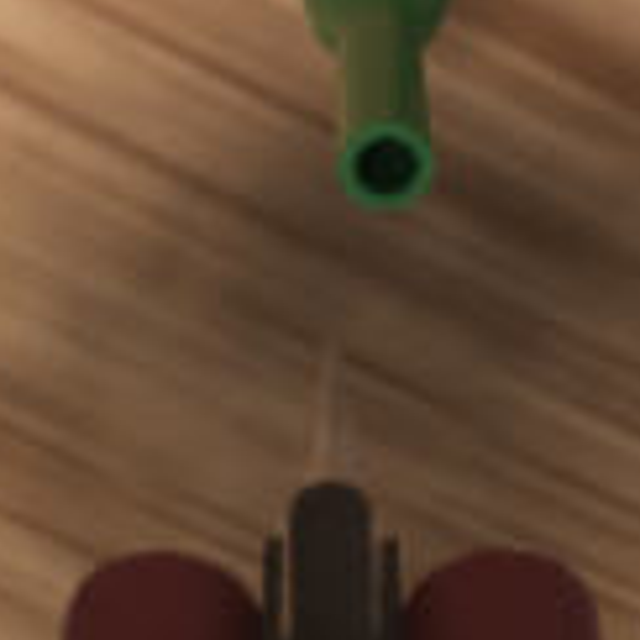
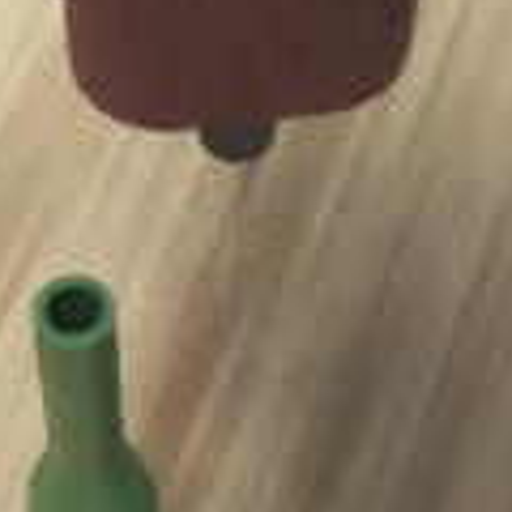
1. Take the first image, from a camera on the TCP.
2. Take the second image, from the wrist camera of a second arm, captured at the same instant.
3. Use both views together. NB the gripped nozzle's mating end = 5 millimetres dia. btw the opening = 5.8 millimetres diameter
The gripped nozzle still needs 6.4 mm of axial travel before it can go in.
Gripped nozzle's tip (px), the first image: (330, 345)
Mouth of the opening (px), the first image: (386, 166)
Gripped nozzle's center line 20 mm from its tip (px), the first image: (330, 467)
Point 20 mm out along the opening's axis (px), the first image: (392, 272)
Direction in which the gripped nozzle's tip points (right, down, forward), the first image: [0.00, -0.34, 0.94]
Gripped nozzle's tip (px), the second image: (228, 301)
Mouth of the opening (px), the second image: (73, 310)
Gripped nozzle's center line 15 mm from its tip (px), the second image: (232, 212)
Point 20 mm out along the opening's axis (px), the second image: (63, 194)
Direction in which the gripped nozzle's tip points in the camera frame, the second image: [0.00, 0.47, 0.88]
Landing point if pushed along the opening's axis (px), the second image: (226, 335)
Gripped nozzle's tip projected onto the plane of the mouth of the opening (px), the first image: (329, 311)
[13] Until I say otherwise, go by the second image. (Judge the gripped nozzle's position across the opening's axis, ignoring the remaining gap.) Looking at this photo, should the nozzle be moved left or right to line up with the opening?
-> It should be moved left.
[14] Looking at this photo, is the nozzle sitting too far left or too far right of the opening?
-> It's sitting too far right.
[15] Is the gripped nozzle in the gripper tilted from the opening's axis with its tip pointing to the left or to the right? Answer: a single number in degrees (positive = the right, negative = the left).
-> 0
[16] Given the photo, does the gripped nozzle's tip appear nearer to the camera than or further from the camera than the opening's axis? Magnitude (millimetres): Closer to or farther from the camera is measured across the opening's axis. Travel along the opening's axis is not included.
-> Nearer, 3.3 mm
